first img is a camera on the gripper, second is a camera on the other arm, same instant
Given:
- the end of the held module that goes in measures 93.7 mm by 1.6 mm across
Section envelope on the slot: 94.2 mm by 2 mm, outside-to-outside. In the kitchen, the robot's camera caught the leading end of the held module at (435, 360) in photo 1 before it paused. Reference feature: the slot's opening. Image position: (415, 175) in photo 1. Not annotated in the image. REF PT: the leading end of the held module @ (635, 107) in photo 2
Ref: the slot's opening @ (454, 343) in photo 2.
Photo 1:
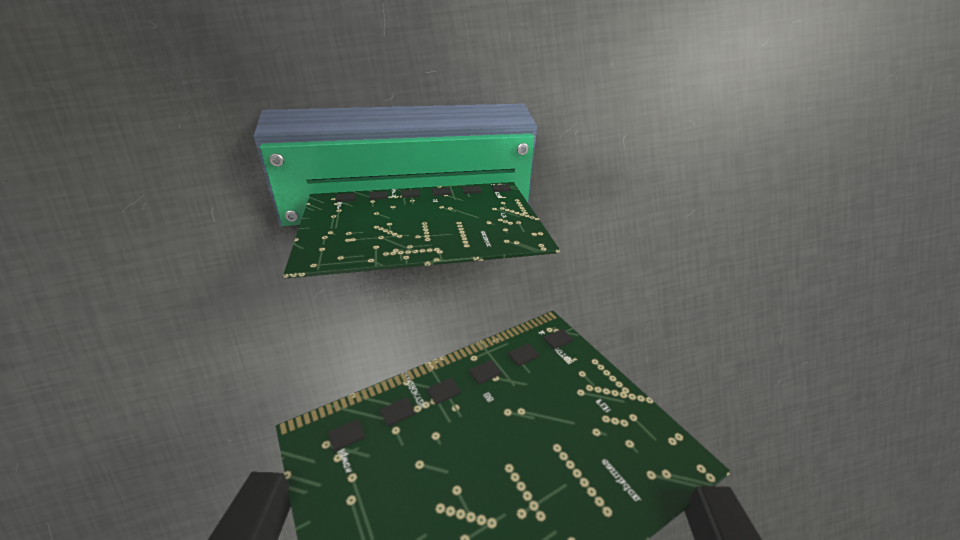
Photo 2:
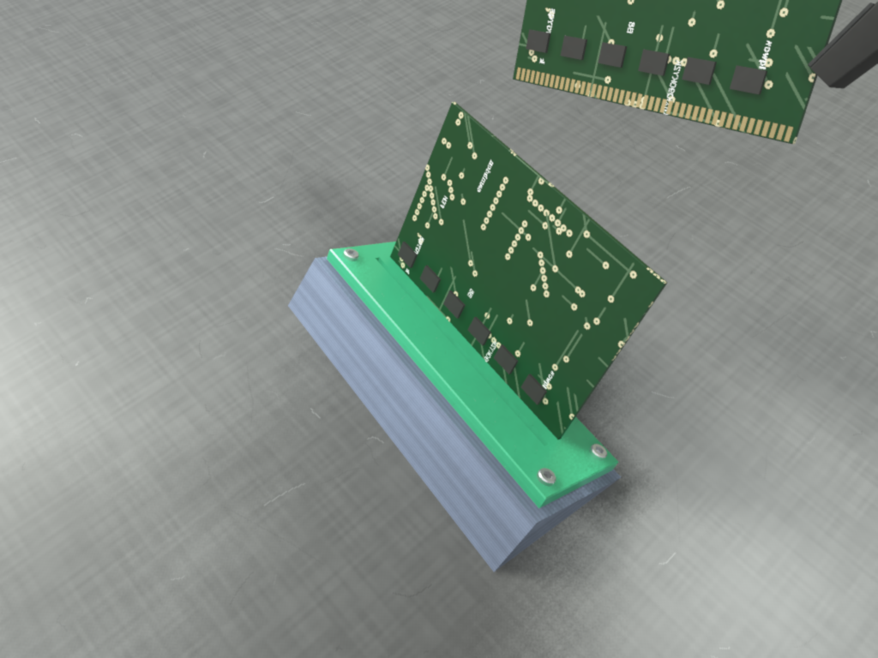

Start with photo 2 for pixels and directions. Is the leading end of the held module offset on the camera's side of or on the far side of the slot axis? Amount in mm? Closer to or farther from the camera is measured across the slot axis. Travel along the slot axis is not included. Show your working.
Photo 2: leading end at (635, 107), slot at (454, 343)
Photo 1: leading end at (435, 360), slot at (415, 175)
Let g be the gap along the axis, d the offset away from photo 2's camera, and s the offset to the right in photo 2
s ≈ 15.2 mm
In photo 2 it looks 84.6 mm out along the axis: 0.81 g + 0.58 d - 0.02 s = 84.6
In photo 1 it looks 56.8 mm out along the axis: 0.37 g + 0.84 d + 0.39 s = 56.8
Solving: g = 89.8 mm, d = 21.0 mm
Final answer: Far side, 21.0 mm

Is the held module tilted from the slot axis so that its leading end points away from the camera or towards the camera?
Towards

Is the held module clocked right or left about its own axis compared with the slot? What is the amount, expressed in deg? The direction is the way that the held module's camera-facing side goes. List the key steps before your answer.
Across its leading end, its midline runs from (519, 80) to (784, 142)
Matched to the slot, that would run from (521, 80) to (782, 142)
So it's rolled about 1° right
Final answer: Right, 1 degree
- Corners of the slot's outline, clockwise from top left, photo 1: (310, 179), (511, 168), (511, 172), (311, 183)
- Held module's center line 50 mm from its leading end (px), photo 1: (527, 503)
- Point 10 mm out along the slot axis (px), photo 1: (417, 184)
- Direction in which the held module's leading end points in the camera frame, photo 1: [-0.50, -0.50, 0.71]
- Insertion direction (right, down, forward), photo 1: [-0.20, -0.56, 0.81]
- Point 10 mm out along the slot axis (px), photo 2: (465, 320)
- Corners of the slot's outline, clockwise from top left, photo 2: (378, 261), (382, 260), (544, 439), (540, 441)
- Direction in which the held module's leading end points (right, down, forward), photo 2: [-0.15, 0.91, 0.39]
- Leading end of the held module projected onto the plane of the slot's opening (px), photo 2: (509, 333)
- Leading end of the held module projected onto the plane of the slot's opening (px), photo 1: (415, 226)
